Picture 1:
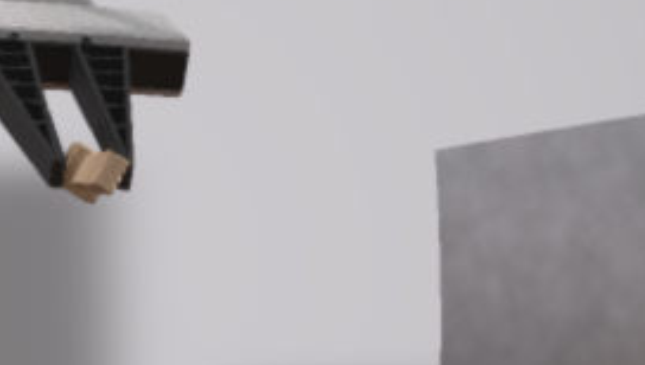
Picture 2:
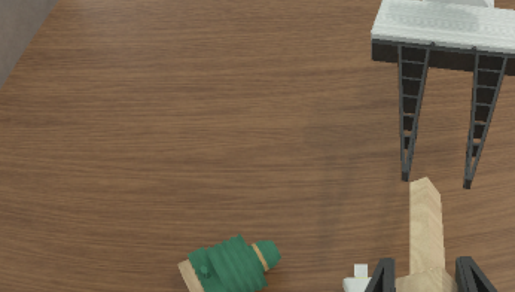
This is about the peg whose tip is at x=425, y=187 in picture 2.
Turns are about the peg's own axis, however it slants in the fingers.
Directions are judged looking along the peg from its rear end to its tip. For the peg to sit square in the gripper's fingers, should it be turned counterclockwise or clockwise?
clockwise

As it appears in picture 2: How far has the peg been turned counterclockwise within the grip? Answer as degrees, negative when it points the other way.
29

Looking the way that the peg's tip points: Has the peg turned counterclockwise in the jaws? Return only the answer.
yes

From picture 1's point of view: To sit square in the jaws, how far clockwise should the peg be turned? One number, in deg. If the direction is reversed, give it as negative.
-29
